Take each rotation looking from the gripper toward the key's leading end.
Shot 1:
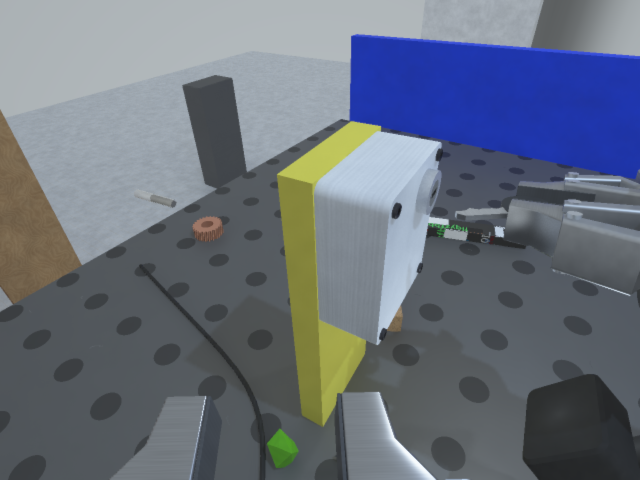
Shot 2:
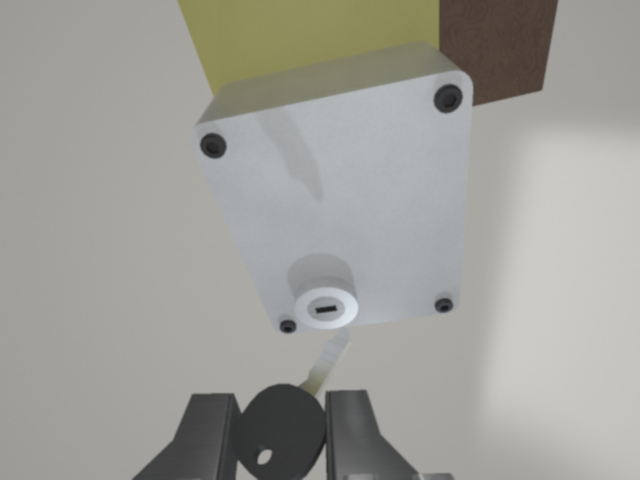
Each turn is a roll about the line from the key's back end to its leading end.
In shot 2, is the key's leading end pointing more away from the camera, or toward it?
away
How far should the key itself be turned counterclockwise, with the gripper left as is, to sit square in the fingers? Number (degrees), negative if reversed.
-11
